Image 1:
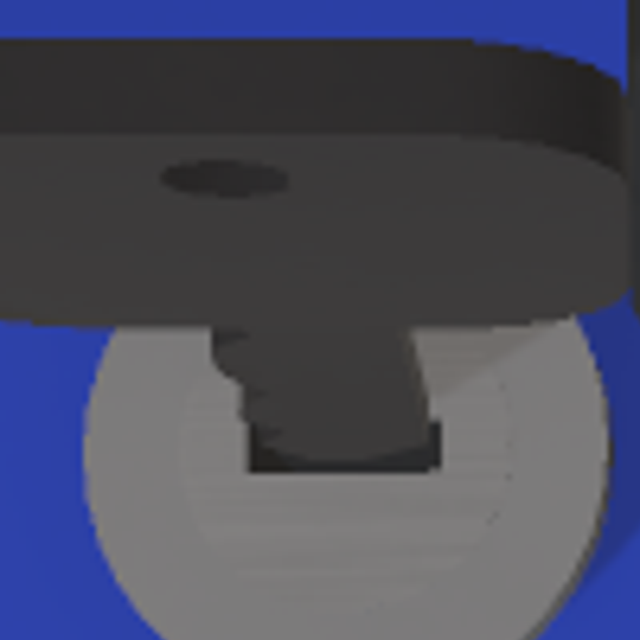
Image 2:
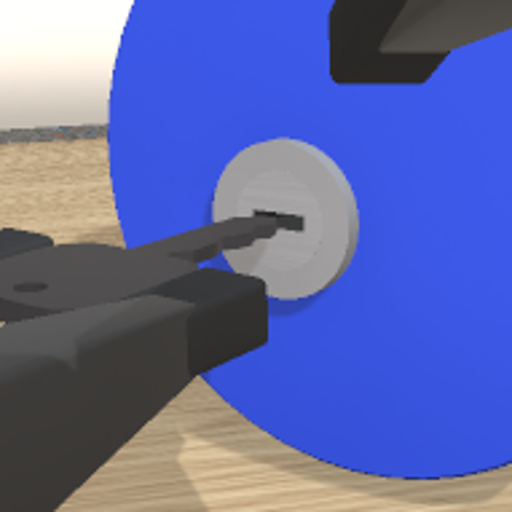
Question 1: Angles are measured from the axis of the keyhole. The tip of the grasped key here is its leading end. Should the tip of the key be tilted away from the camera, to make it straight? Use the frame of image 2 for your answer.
Yes
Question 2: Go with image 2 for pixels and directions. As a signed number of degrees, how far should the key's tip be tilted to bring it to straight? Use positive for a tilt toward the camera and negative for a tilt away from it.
-5°
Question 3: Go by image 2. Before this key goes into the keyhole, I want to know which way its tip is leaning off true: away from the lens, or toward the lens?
Toward the lens
